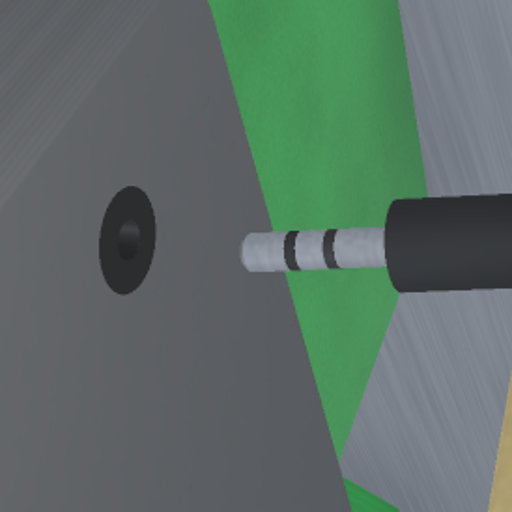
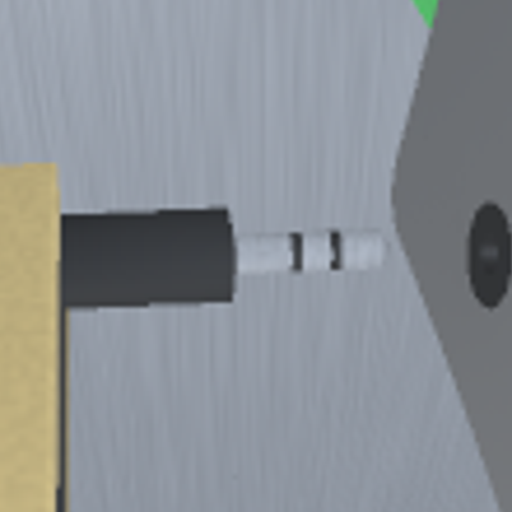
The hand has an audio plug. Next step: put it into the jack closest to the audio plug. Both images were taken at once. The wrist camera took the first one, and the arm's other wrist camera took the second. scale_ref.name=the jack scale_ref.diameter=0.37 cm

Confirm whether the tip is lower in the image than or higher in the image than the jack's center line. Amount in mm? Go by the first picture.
Lower, 0.2 mm
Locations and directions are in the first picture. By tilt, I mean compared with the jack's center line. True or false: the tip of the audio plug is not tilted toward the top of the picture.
True
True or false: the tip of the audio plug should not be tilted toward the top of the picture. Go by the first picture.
False
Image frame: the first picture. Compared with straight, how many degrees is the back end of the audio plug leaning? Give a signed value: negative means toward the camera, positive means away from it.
-2°
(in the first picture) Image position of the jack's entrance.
(128, 240)
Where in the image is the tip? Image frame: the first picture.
(246, 252)
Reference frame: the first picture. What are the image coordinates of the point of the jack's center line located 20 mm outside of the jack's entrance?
(349, 258)
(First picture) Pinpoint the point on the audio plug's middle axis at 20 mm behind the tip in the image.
(466, 243)
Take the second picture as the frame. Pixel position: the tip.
(385, 248)
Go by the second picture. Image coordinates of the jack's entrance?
(489, 255)
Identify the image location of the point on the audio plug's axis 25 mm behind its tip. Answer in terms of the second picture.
(103, 260)
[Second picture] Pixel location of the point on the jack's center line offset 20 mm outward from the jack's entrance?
(282, 254)
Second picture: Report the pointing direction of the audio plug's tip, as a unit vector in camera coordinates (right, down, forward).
[1.00, -0.04, -0.09]
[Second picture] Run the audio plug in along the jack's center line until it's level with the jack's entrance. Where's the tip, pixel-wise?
(490, 248)
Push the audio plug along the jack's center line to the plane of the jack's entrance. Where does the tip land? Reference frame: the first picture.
(131, 243)
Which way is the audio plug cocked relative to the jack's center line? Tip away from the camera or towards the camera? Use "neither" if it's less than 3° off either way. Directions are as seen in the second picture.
Towards
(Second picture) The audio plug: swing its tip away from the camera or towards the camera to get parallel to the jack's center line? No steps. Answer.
Away
